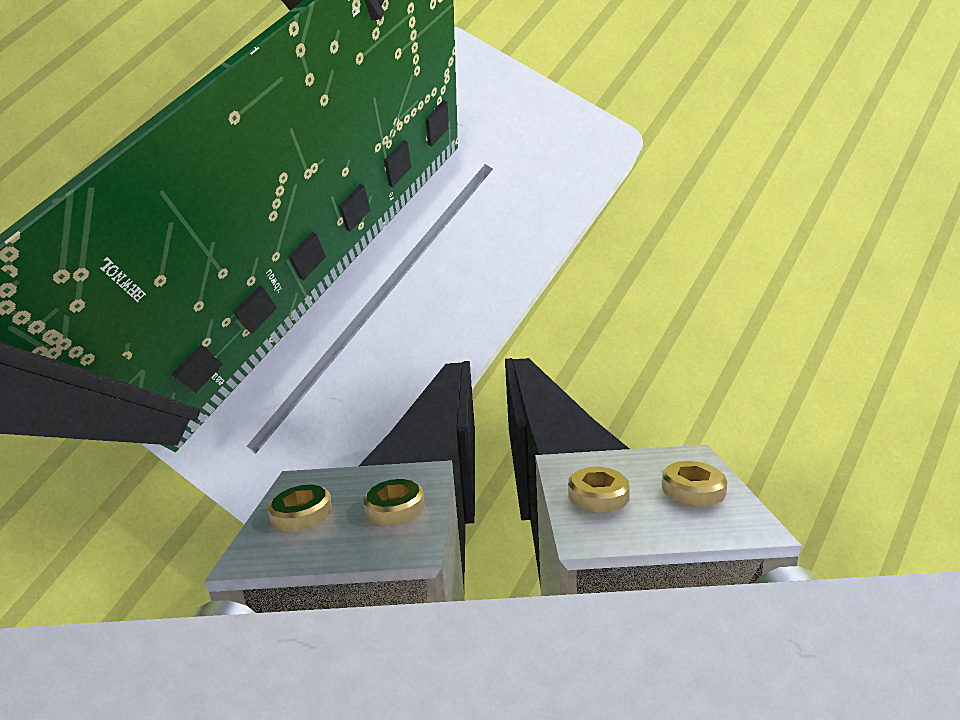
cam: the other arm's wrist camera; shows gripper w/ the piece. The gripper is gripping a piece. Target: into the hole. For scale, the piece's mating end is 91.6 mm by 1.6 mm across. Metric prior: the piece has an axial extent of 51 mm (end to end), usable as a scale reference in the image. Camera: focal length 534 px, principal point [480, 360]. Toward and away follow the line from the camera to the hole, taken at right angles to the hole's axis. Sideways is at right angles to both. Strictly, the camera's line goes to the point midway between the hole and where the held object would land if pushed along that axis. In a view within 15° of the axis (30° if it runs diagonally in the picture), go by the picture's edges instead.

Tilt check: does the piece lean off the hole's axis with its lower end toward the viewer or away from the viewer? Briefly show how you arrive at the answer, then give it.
If it were straight, the piece would be seen about 29° from end-on
It's seen about 36° from end-on
Its back end leans 36 - 29 = 7° away from the viewer, so its lower end points toward the viewer
Answer: toward
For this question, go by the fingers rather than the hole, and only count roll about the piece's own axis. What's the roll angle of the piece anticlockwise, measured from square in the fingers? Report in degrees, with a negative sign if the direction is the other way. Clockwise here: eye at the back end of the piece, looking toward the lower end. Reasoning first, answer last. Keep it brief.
Across its lower end, its midline runs from [182, 440] to [450, 152]
Square in the fingers, that would run from [232, 467] to [409, 137]
So it's rolled about 15° clockwise
Answer: -15
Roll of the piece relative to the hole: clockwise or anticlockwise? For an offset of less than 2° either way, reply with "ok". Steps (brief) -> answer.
Across its lower end, its midline runs from [182, 440] to [450, 152]
Matched to the hole, that would run from [180, 439] to [451, 153]
So it's rolled about 1° anticlockwise
Answer: ok
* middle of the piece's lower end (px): [334, 277]
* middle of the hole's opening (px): [382, 293]
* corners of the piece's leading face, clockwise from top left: [447, 151], [452, 154], [185, 442], [179, 438]
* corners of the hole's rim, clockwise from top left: [482, 166], [490, 171], [259, 449], [249, 442]
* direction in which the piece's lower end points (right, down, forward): [-0.01, 0.41, 0.91]
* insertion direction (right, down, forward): [-0.05, 0.31, 0.95]
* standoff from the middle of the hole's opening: 14.2 mm
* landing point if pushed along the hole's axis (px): [346, 304]
